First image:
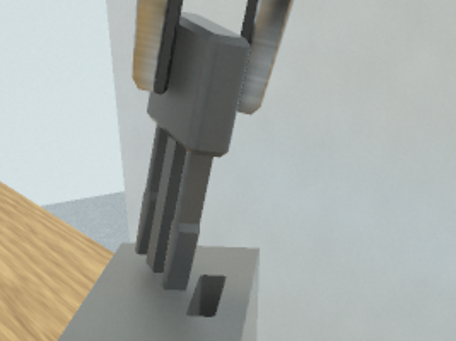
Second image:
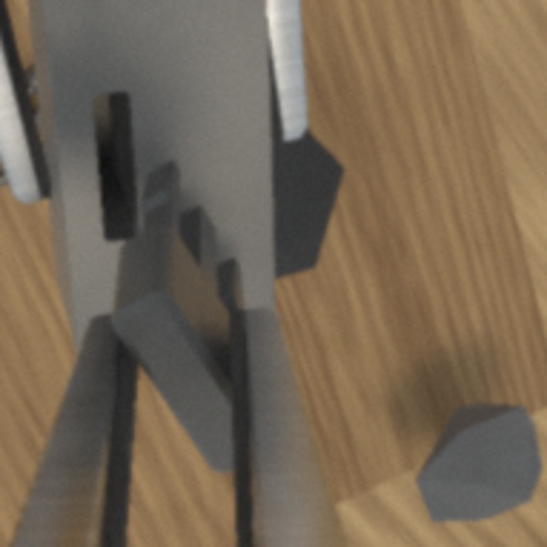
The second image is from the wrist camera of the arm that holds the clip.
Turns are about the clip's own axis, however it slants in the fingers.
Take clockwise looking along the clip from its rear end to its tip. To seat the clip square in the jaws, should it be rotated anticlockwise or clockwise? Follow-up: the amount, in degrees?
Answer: clockwise, 27.5°
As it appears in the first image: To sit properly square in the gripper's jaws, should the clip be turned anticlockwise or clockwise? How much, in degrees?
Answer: clockwise, 27.5°
